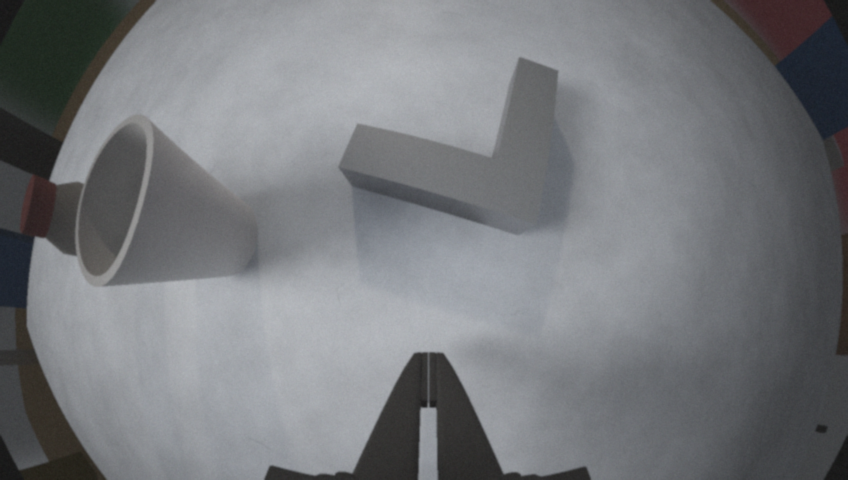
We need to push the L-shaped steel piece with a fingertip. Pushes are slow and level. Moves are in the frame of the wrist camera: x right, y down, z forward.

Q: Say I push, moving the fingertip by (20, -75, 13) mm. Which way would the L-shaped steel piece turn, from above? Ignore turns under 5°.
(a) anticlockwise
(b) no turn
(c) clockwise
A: b

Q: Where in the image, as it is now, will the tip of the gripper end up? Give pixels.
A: (474, 173)

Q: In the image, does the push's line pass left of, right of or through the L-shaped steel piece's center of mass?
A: Through it
